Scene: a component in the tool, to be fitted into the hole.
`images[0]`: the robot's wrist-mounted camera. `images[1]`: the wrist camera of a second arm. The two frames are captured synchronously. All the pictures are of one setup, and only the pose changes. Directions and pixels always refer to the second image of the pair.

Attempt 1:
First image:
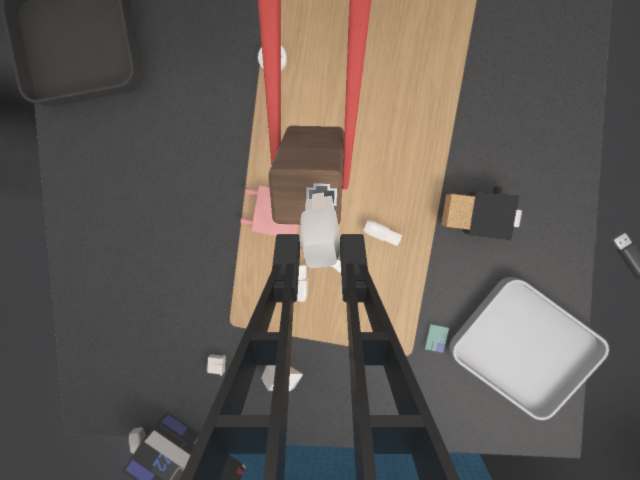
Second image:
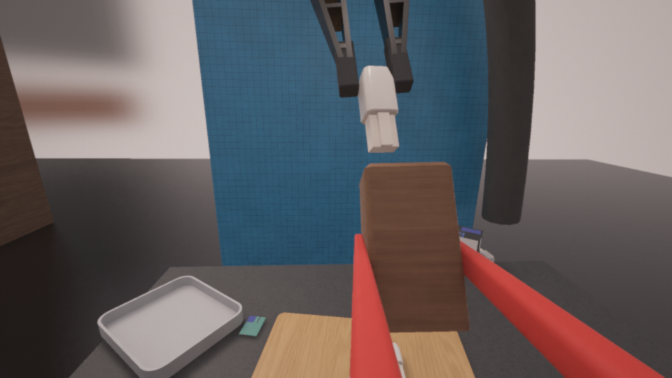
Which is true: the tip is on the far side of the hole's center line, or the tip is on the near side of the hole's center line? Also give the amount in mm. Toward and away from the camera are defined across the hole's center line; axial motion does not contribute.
near side, 1.4 mm
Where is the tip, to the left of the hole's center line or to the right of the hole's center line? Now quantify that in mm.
right, 0.4 mm
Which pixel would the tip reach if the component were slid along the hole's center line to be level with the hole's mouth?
[384, 170]

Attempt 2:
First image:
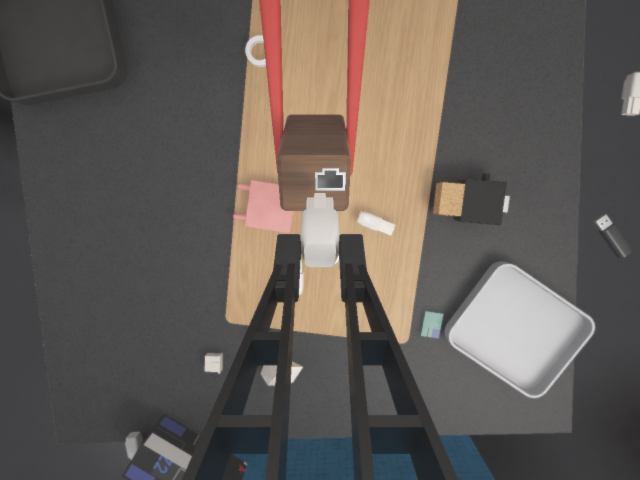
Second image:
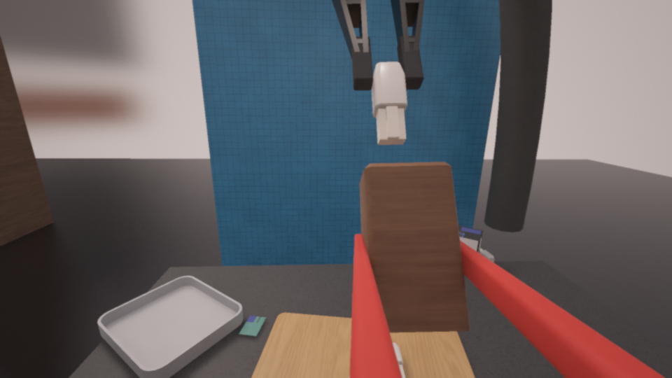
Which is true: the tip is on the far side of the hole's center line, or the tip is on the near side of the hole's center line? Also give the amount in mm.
far side, 4.4 mm
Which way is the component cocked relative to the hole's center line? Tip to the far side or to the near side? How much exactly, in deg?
0.0°
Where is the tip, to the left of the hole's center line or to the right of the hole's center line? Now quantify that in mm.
right, 4.1 mm
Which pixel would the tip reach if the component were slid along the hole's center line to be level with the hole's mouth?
[393, 173]

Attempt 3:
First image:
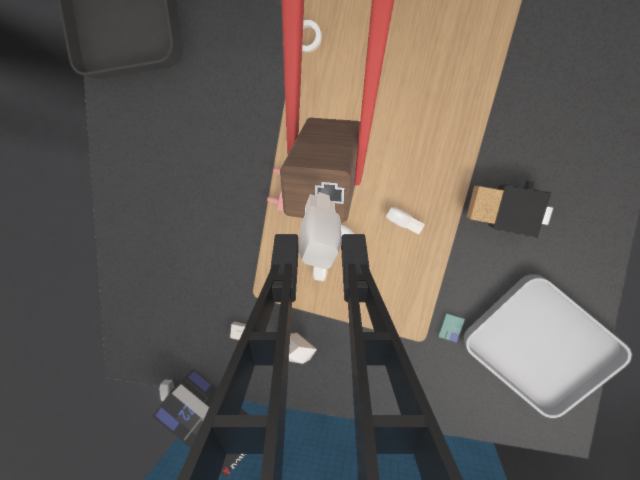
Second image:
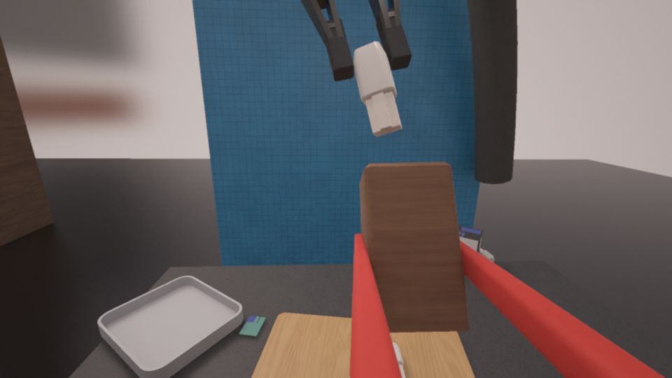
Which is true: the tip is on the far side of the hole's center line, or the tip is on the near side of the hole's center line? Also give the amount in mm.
near side, 4.9 mm
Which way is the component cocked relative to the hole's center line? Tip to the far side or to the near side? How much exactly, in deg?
far side, 6.5°
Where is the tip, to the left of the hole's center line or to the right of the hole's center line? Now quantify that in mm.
right, 2.7 mm
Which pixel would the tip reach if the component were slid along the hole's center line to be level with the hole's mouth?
[390, 167]
